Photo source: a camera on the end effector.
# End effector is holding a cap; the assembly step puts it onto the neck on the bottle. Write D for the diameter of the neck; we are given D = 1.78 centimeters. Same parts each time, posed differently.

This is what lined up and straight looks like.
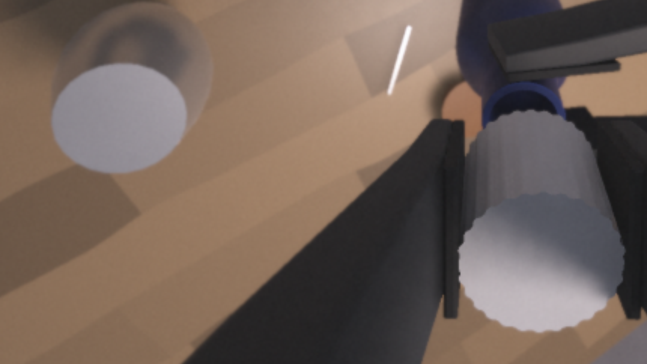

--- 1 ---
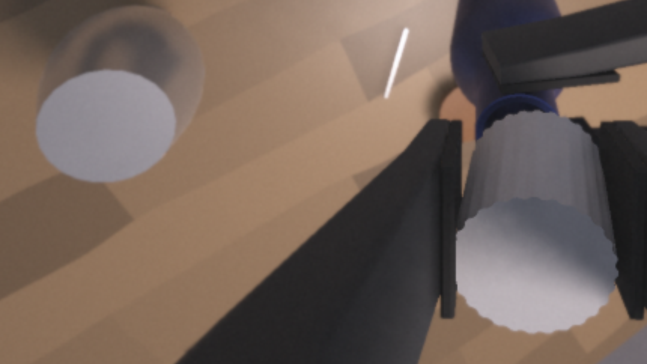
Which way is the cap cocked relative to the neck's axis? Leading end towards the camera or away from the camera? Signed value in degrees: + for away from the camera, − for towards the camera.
-1
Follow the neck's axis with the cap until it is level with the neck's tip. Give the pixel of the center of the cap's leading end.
(530, 134)

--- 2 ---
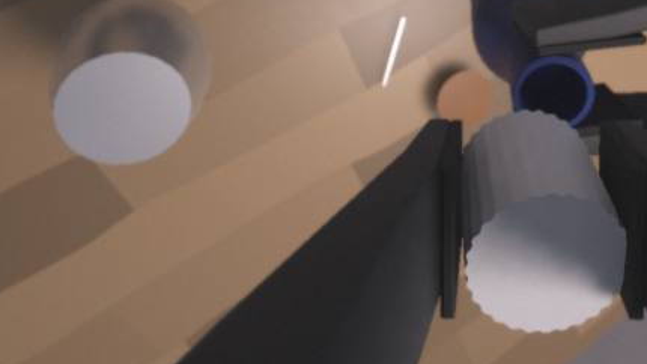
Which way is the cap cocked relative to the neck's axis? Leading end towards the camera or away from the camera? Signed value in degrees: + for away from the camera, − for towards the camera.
-1
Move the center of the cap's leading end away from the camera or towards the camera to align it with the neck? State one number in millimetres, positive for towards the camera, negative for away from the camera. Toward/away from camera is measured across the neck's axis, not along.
2.4
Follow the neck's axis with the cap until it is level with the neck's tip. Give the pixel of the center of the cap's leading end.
(514, 115)

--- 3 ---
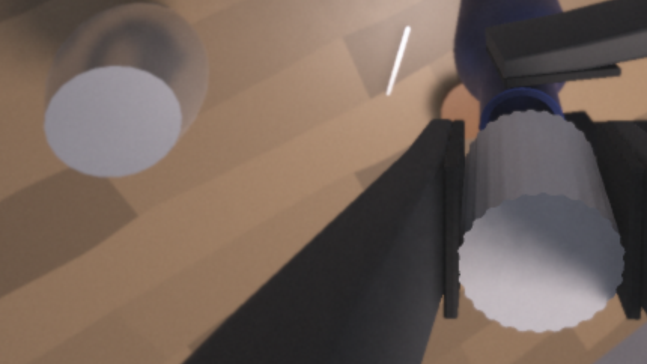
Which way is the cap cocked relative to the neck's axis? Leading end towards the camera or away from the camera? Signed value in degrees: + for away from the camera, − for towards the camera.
0
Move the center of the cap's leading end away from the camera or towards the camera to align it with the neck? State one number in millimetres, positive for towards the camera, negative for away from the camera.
0.1
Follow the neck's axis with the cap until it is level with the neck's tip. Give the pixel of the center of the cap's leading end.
(524, 128)

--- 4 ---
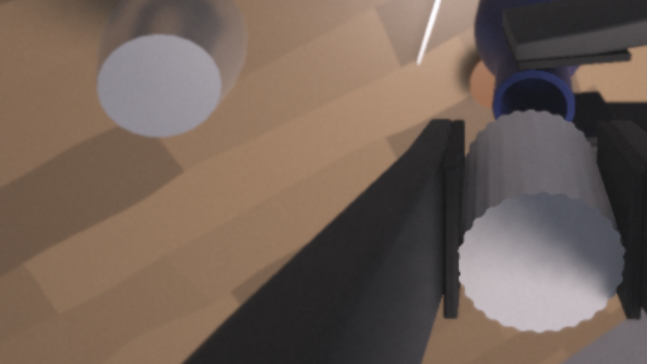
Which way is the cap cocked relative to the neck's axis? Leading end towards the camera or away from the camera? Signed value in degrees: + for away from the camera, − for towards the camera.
3
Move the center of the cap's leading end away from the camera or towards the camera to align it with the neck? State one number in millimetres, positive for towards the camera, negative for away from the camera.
0.1
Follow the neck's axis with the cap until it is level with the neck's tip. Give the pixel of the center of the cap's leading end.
(529, 108)

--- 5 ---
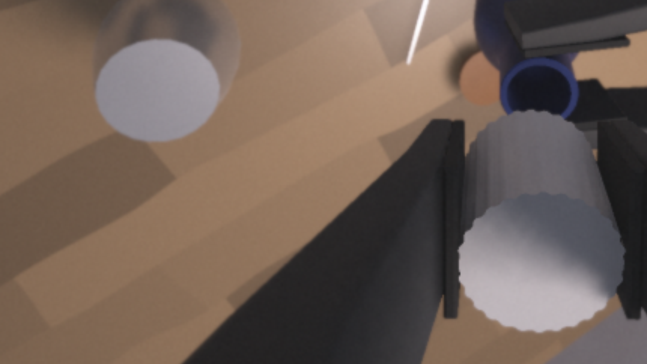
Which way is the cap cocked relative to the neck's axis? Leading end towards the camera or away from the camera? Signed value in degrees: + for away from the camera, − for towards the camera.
3
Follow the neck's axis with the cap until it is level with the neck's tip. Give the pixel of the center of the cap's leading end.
(524, 94)

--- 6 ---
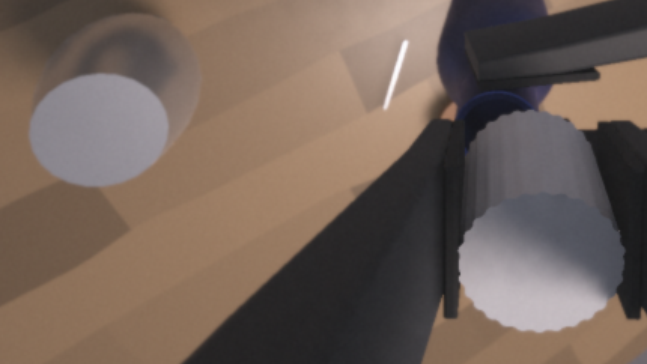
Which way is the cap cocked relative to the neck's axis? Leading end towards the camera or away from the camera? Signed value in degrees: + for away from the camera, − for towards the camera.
-2
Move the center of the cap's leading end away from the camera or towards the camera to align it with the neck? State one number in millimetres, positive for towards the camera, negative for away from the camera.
1.3
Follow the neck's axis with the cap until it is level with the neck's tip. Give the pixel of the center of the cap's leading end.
(526, 137)

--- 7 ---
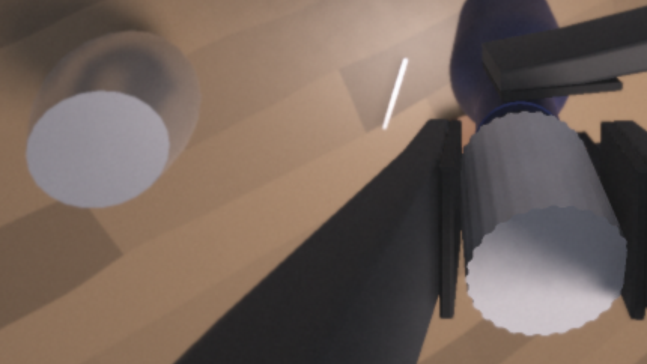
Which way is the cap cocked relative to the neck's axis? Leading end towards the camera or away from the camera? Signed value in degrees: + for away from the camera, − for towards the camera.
-9
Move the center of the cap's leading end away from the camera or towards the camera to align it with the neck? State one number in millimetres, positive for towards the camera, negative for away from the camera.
0.0
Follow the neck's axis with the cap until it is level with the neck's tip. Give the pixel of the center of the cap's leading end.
(519, 145)
